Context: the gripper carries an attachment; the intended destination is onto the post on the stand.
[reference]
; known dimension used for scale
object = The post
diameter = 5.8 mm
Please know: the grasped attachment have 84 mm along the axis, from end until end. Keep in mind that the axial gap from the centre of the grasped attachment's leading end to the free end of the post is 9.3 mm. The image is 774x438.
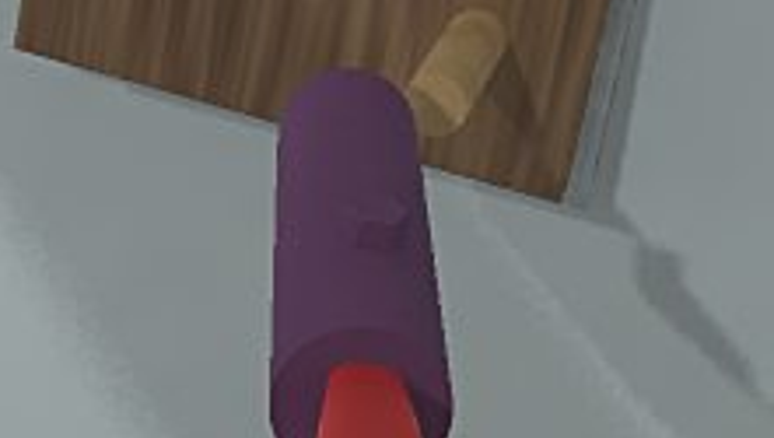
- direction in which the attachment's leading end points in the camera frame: [0.00, -0.27, 0.96]
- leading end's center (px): (346,131)
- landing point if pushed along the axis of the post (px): (373,96)

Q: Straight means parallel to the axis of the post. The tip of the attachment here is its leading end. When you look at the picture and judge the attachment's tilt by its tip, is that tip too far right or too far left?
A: The tip is too far left.

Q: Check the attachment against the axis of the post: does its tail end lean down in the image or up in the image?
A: down

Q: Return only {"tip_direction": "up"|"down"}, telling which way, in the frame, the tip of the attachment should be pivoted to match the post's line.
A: {"tip_direction": "down"}
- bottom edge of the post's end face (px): (433,136)
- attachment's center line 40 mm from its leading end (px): (360,396)
